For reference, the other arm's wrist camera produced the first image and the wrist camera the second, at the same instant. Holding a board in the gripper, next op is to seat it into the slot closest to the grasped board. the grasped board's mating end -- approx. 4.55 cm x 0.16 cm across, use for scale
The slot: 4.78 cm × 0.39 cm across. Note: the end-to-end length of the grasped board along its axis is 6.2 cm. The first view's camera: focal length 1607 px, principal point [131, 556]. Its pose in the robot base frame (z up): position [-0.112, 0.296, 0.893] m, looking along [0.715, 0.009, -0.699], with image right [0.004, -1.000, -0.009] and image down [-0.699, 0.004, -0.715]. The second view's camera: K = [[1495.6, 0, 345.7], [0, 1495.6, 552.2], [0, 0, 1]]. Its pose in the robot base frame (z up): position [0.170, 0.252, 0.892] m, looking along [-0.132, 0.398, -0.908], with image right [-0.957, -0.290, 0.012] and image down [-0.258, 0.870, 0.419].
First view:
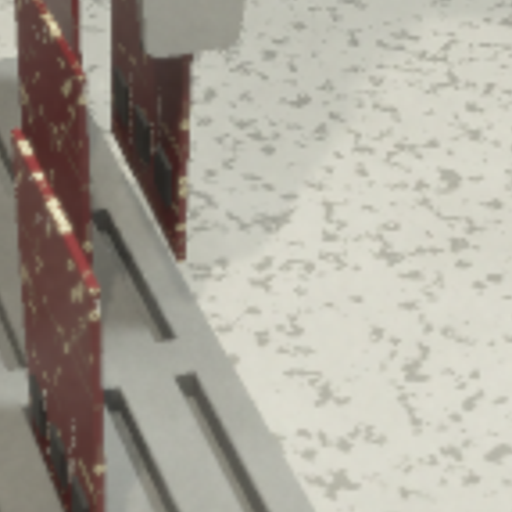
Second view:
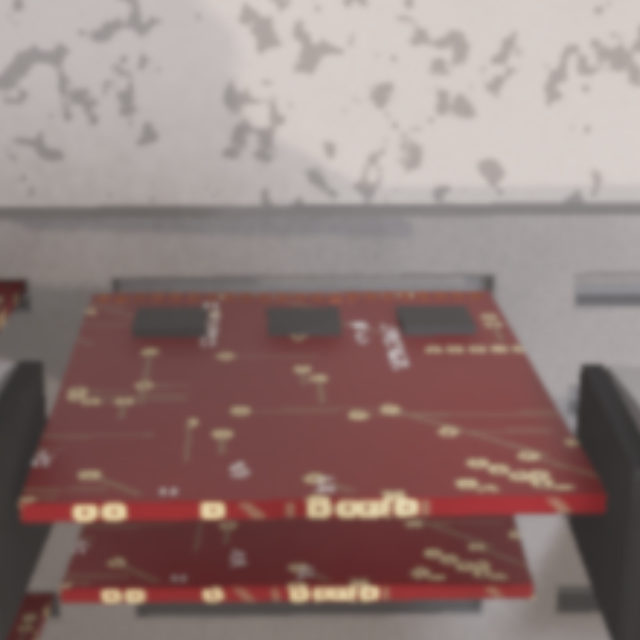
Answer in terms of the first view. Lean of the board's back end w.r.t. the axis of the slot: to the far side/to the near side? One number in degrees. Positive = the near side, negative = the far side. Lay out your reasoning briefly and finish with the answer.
If it were straight, the board would be seen about 58° from end-on
It's seen about 55° from end-on
Its back end leans 58 - 55 = 3° to the near side, so its leading end points to the far side
So: +3
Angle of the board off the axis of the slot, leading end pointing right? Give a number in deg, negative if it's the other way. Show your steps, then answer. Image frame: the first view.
Leading end at [146, 194]
20 mm back along its center line: [147, 102]
If it were straight, that would be at [146, 99]
The difference has a component of 1.6 px right
At about 5.38 px/mm, that's 1.6 / 5.38 = 0.3 mm
Its back end leans asin(0.3 / 20) = 1° that way, so its leading end points left
So: -1
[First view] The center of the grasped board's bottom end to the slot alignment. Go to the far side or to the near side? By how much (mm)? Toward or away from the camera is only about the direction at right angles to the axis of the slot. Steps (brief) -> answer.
The first view: leading end at [146, 194], slot at [129, 271]
The second view: leading end at [292, 298], slot at [302, 293]
Let g be the gap along the axis, d the offset away from the first view's camera, and s the offset to the right in the first view
s ≈ 3.4 mm
In the first view it looks 14.6 mm out along the axis: 0.83 g + 0.56 d = 14.6
In the second view it looks -1.1 mm across the axis (right is positive): -0.98 d + 0.22 s = -1.1
Solving: g = 16.3 mm, d = 1.9 mm
So: 1.9 mm to the near side
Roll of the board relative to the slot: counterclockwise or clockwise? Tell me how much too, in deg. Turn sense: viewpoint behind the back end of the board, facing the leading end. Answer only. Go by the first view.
1° clockwise
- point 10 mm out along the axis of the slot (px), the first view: [129, 228]
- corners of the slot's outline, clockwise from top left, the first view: [88, 210], [106, 207], [176, 338], [156, 341]
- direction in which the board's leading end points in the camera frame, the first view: [-0.01, 0.68, 0.73]
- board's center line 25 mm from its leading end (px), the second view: [300, 364]
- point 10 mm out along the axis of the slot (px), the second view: [301, 315]
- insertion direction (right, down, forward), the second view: [-0.01, -0.42, 0.91]
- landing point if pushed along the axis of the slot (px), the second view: [295, 263]
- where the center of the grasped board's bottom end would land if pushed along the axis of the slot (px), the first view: [146, 265]
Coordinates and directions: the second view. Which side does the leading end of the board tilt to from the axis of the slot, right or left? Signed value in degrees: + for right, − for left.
-3
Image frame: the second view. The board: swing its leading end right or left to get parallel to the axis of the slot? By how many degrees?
3° right
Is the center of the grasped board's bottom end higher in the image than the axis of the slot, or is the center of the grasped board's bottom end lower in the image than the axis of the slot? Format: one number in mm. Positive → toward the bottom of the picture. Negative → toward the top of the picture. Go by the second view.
-3.8
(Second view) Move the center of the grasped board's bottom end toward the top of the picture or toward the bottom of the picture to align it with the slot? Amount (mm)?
3.8 mm down
